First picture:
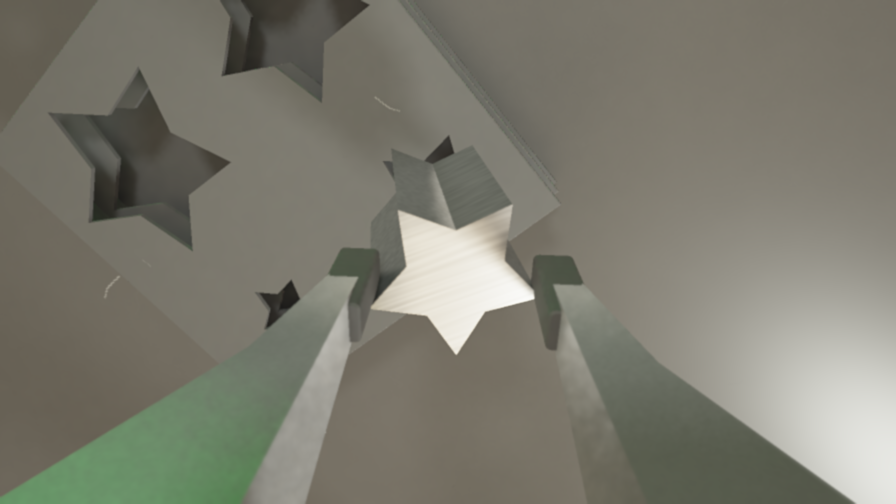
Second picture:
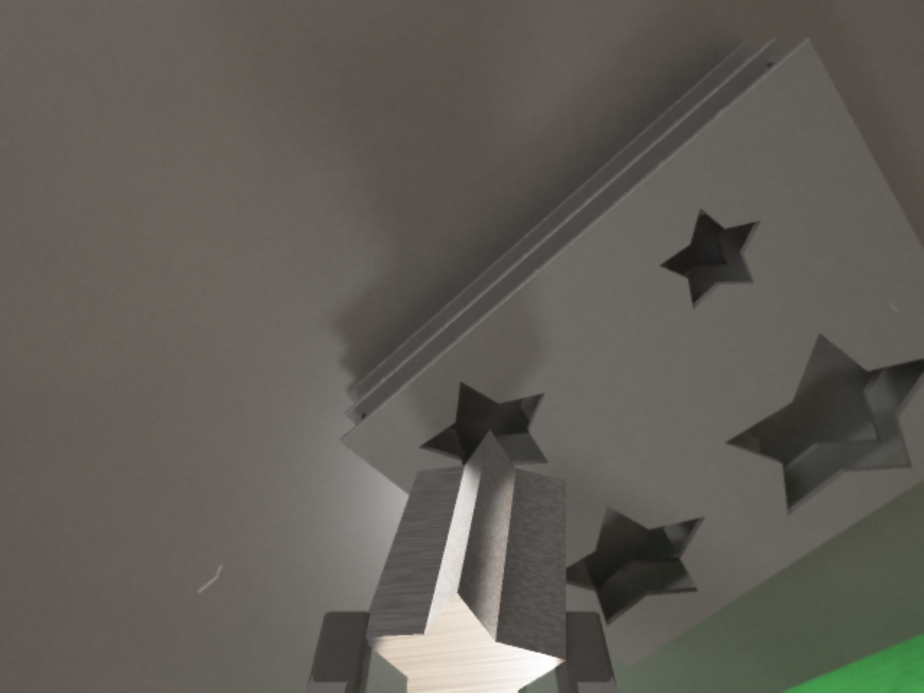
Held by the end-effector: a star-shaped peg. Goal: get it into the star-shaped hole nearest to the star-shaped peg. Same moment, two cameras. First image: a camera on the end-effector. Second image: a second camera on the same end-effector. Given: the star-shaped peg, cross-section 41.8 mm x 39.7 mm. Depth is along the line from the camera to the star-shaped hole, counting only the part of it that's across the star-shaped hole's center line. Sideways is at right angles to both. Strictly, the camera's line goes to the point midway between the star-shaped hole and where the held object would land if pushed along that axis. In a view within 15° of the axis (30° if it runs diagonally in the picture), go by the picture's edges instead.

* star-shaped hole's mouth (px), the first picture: [435, 193]
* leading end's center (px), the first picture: [433, 199]
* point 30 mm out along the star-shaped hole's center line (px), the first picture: [421, 222]
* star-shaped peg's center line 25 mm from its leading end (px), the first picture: [441, 228]
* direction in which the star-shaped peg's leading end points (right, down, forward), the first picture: [-0.12, -0.42, 0.90]
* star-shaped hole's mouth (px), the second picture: [489, 437]
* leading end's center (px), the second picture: [491, 494]
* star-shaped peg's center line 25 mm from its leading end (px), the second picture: [480, 559]
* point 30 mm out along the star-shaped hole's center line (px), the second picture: [504, 500]
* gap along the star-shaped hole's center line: 21.3 mm
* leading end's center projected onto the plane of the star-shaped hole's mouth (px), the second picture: [481, 450]
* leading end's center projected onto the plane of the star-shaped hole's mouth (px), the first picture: [441, 181]
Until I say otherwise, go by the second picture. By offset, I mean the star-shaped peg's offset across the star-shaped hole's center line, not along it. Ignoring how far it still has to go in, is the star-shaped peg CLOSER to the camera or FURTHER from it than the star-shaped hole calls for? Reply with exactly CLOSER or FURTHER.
FURTHER
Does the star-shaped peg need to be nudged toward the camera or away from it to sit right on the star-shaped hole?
Toward it
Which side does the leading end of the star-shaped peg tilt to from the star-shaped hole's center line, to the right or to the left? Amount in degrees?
14 degrees right
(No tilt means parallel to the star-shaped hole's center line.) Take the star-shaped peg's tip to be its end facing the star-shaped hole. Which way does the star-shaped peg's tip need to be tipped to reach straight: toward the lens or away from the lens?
Toward the lens, by 3°.
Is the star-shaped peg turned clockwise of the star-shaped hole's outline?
Yes.
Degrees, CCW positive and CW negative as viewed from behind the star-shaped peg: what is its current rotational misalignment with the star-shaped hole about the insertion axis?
-22°
